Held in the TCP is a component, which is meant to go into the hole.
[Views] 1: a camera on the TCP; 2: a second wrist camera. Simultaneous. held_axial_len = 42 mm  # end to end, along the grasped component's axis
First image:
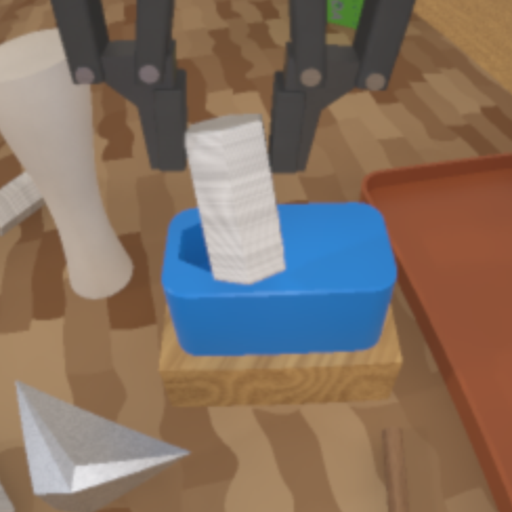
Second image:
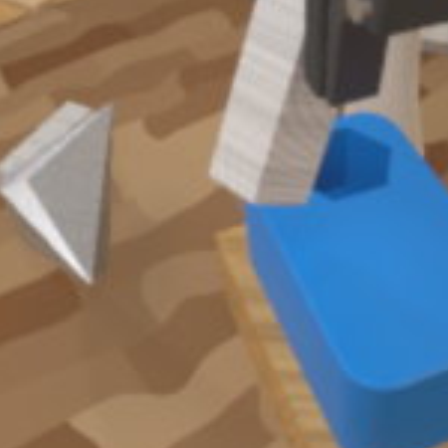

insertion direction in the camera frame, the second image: [0.00, 0.73, 0.68]
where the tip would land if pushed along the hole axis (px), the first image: (252, 296)
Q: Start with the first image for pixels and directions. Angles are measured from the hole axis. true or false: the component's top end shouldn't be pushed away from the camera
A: true
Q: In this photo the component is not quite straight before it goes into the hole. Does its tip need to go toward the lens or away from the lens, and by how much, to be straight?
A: Away from the lens, 23°
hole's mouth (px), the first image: (213, 243)
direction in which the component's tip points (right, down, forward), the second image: [-0.29, 0.85, 0.44]
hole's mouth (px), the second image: (340, 161)
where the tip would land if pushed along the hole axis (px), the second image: (265, 226)
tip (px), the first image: (250, 266)
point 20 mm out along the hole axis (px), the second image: (341, 93)
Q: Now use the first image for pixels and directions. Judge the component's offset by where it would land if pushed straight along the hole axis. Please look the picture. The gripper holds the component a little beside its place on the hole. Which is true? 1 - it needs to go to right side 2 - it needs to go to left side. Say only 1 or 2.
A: 2
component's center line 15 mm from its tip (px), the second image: (280, 114)
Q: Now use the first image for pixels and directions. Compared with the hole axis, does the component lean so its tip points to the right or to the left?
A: right
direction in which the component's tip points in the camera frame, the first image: [0.17, 0.89, 0.42]
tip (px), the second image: (260, 179)
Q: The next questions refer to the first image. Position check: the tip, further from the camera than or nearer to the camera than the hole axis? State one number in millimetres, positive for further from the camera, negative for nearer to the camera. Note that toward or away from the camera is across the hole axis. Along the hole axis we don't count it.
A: -24.7
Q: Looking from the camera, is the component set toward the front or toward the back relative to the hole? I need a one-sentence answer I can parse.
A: It is set toward the front.
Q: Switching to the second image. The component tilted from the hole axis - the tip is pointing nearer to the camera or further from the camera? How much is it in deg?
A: nearer, 15°
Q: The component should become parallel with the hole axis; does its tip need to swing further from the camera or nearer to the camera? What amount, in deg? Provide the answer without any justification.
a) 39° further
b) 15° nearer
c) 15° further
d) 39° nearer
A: c
